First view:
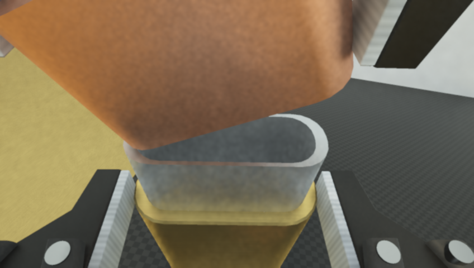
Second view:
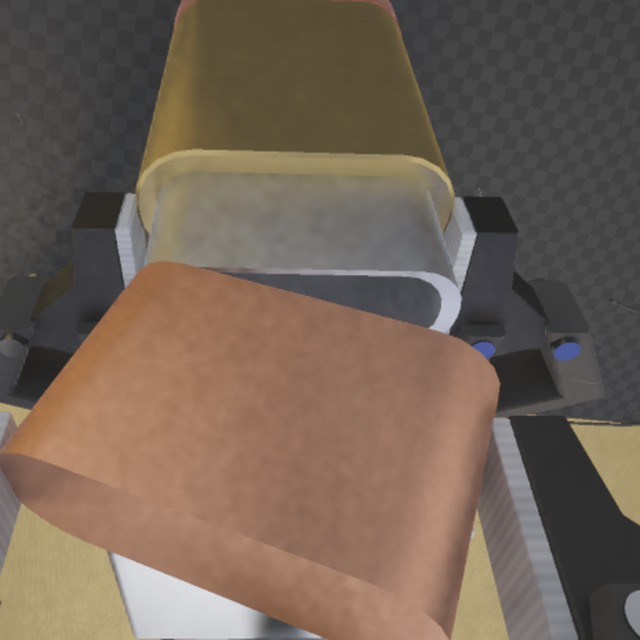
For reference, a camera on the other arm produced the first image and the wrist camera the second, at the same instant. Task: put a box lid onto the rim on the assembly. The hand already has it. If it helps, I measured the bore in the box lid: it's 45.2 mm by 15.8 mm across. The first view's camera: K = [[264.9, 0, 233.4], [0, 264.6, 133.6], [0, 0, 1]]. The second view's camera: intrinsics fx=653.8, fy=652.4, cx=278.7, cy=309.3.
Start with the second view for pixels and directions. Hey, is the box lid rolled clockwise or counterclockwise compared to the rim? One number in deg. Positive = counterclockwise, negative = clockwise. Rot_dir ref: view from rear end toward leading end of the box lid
3

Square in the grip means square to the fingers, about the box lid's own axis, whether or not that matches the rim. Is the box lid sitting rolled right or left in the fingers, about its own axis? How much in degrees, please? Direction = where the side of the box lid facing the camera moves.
Left, 3 degrees

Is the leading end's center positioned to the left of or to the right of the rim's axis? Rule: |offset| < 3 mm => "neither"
neither

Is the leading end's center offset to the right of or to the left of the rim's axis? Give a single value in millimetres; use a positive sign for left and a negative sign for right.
-0.2

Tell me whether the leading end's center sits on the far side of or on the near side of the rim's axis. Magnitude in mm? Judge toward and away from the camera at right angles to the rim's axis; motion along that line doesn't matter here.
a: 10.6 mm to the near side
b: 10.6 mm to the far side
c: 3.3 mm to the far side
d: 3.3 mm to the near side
d

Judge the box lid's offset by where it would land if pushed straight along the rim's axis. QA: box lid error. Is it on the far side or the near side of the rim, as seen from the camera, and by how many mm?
Near side, 3.3 mm

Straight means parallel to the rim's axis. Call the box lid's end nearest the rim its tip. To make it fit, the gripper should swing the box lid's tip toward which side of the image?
Left

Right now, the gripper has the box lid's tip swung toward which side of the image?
Right
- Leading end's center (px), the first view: (226,94)
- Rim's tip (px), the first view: (226,137)
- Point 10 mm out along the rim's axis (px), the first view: (226,103)
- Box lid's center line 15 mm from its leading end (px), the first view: (191,29)
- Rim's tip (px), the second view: (300,309)
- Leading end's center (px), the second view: (303,344)
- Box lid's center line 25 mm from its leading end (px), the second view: (219,523)
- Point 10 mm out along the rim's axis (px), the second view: (303,365)
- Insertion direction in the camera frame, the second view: [-0.01, -0.72, 0.70]
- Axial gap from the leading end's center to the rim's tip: 9.3 mm
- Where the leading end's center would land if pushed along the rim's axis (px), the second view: (300,291)
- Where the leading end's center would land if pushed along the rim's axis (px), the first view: (226,125)

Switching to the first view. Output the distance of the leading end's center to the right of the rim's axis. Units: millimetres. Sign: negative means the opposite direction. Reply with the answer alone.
-0.1

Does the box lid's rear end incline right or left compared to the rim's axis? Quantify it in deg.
Left, 22 degrees

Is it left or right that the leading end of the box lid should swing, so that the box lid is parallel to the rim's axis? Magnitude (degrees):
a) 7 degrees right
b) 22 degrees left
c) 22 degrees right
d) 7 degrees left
b
